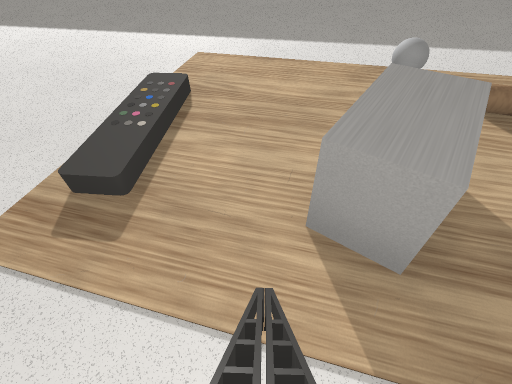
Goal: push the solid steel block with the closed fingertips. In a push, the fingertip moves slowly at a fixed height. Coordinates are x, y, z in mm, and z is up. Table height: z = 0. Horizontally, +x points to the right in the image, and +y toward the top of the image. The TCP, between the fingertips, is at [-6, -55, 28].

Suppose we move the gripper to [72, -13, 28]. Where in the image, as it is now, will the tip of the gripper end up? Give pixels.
[407, 214]

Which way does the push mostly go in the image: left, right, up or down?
right

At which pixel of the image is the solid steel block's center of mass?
[395, 156]

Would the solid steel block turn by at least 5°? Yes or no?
Yes
